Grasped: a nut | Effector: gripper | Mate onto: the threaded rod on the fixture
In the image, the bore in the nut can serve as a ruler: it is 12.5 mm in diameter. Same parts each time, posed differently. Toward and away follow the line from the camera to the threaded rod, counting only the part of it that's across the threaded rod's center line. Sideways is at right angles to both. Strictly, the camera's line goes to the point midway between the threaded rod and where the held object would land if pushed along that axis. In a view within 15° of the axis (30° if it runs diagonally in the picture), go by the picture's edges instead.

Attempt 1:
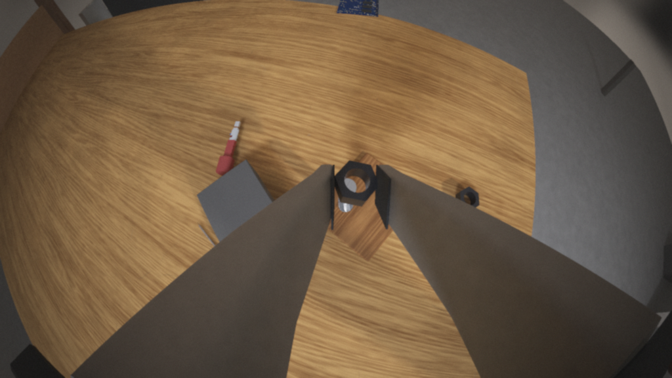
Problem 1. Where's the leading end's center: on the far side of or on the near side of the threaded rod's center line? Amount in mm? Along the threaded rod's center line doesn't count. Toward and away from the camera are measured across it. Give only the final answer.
Near side, 8.9 mm
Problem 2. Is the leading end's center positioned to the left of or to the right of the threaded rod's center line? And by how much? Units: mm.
Right, 3.8 mm

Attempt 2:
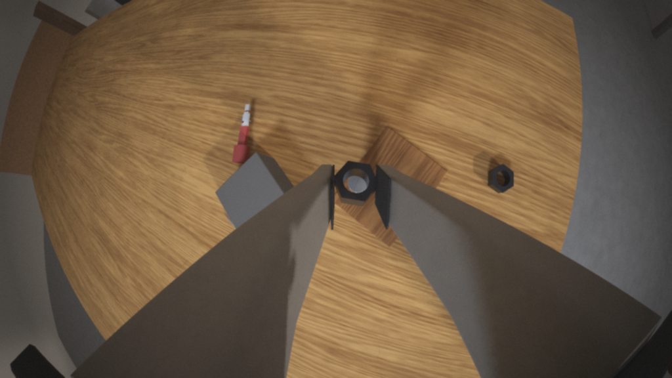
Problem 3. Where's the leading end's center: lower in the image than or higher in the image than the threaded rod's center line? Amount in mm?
Lower, 3.5 mm
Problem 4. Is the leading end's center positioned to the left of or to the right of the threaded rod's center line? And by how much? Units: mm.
Right, 0.3 mm

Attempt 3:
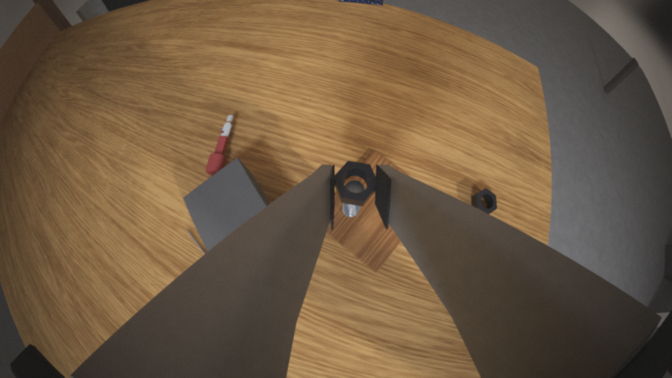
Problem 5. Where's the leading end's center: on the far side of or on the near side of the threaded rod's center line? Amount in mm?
0.0 mm
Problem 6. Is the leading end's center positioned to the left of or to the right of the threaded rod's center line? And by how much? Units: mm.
0.0 mm

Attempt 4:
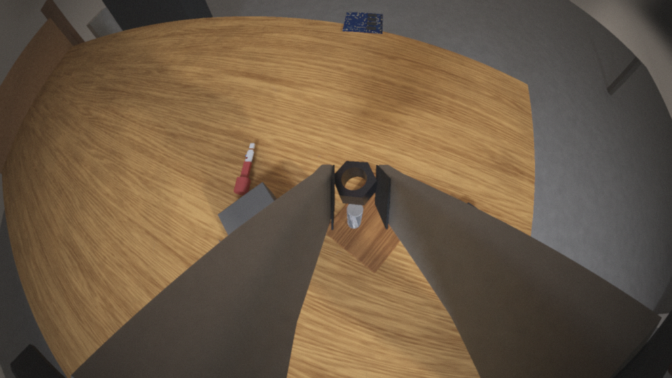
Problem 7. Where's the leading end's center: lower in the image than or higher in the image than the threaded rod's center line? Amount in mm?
Lower, 1.6 mm
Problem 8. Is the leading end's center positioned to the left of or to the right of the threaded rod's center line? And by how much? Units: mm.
Left, 0.1 mm

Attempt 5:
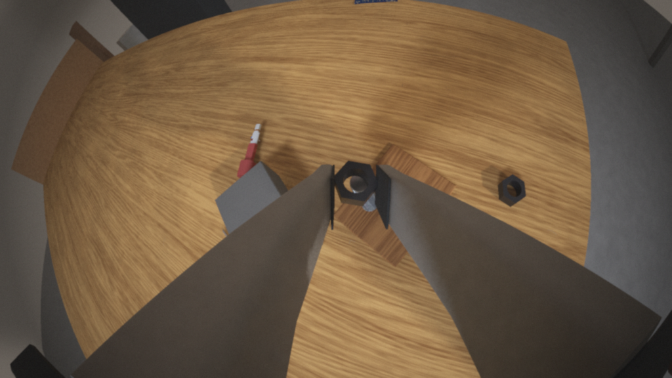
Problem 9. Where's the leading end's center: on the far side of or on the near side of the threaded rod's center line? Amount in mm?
Near side, 3.9 mm
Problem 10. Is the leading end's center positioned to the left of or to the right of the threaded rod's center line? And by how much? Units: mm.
Left, 3.6 mm

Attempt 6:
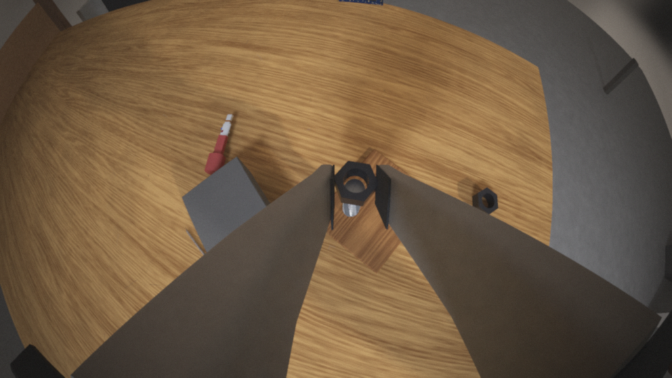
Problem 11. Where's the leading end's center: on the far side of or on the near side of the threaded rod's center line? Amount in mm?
Near side, 0.1 mm

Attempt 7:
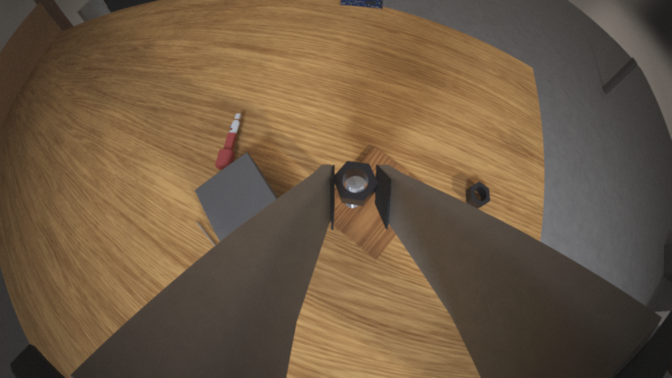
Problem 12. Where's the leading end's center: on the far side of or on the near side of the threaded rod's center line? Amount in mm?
Near side, 9.3 mm

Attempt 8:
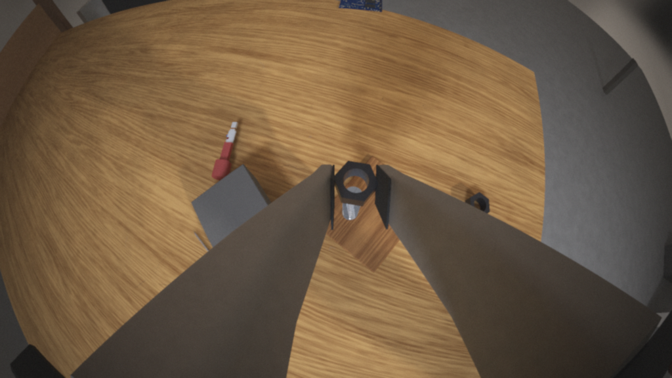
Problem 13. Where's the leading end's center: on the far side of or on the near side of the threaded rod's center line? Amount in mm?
Far side, 0.1 mm
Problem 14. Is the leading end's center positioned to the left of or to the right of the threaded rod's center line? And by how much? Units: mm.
0.0 mm
